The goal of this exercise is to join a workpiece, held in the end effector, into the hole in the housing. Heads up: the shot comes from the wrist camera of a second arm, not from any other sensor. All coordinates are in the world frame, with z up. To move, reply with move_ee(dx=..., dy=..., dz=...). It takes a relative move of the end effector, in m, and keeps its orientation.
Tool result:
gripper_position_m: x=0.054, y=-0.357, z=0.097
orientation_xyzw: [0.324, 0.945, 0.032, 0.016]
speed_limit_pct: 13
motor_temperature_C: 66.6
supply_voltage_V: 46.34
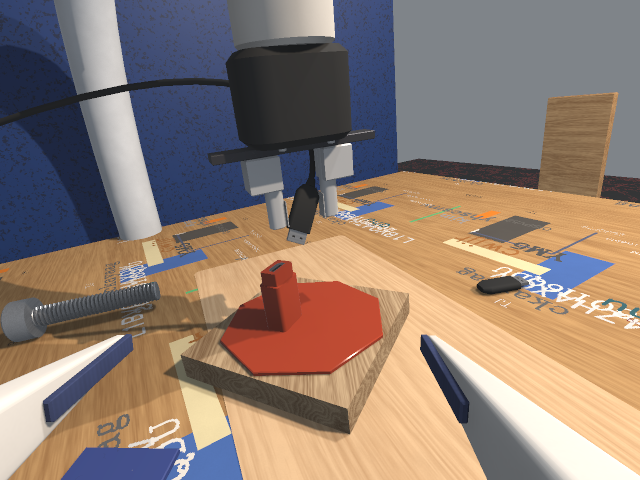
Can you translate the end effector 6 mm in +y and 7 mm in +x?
move_ee(dx=0.007, dy=0.006, dz=0.000)
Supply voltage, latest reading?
46.34 V
